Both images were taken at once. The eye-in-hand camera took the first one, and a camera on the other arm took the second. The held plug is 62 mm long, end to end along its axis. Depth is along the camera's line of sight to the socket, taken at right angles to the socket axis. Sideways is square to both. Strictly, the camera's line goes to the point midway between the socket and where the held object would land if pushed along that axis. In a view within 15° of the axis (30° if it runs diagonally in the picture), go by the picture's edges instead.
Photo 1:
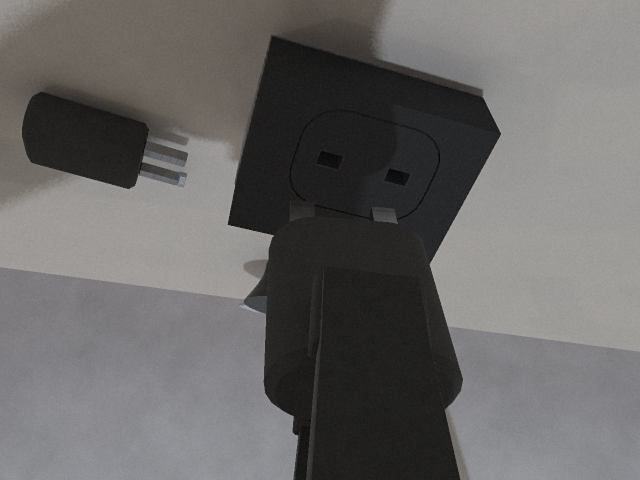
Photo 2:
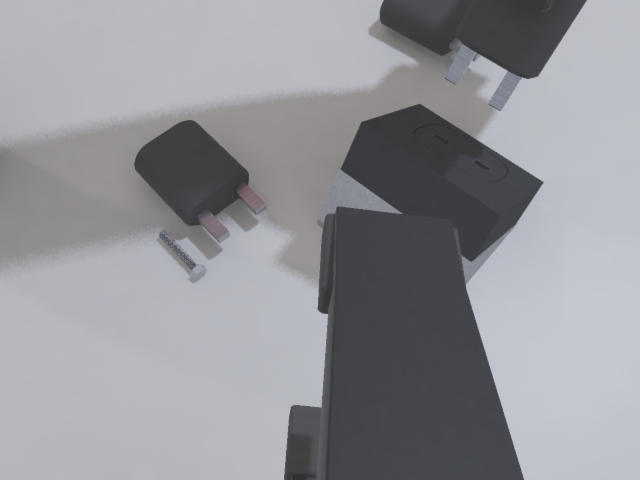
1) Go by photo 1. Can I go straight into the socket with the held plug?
No. Tilt the held plug's rear end 2.4° left, pivoting on its leading end. Turn it 9.0° clockwise, as seen from its rear end. Shift the held plug 7.4 mm right and 3.6 mm away from the camera. Then guide it straight in.
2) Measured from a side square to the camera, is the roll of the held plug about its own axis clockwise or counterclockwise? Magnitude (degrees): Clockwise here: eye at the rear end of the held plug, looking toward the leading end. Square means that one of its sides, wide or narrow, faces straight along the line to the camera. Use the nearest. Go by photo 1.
Clockwise, 14.7°
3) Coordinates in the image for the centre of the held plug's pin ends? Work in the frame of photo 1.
(341, 209)
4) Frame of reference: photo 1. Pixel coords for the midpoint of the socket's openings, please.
(363, 169)
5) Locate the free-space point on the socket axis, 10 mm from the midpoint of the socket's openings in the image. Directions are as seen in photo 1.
(366, 187)
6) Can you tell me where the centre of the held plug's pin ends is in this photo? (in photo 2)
(472, 94)
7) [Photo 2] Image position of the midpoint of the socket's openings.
(461, 151)
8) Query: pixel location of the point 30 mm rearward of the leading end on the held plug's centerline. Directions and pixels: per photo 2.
(510, 30)
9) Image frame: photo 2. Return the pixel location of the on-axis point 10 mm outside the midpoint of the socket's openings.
(472, 132)
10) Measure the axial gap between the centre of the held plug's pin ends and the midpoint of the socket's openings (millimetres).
24.6 mm
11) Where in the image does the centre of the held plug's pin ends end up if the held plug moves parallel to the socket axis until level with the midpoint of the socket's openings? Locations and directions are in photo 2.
(447, 141)
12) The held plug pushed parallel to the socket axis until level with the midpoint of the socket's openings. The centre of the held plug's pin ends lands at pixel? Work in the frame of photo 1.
(339, 161)
